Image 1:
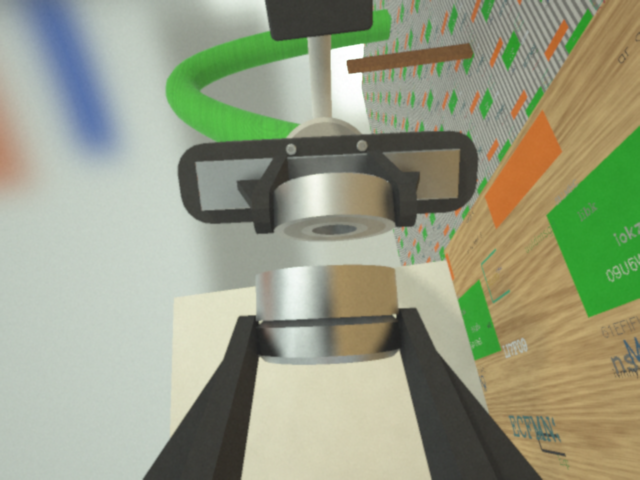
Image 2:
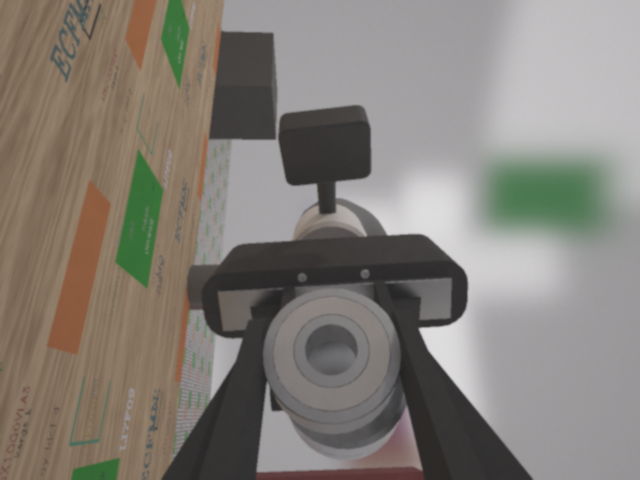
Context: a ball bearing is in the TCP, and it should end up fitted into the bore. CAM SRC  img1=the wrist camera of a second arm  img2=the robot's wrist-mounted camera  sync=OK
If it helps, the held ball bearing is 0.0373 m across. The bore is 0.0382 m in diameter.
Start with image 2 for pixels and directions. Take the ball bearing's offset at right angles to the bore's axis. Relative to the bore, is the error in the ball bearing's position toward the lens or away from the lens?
Toward the lens
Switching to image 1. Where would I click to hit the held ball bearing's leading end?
(334, 230)
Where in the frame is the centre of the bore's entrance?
(325, 274)
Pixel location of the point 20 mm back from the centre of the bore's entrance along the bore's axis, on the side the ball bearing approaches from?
(322, 210)
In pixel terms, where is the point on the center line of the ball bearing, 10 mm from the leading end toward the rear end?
(332, 199)
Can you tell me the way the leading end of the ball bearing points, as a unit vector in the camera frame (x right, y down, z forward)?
[0.04, 0.98, -0.19]
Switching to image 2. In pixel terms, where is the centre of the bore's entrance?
(343, 376)
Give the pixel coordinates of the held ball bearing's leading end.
(332, 363)
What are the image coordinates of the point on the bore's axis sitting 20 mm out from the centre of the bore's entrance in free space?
(344, 353)
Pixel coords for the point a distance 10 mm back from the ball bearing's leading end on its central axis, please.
(331, 351)
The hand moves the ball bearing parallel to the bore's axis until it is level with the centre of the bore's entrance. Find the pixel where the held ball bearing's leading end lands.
(333, 378)
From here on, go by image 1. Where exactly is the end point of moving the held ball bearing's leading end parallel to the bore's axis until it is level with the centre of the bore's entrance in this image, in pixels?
(336, 273)
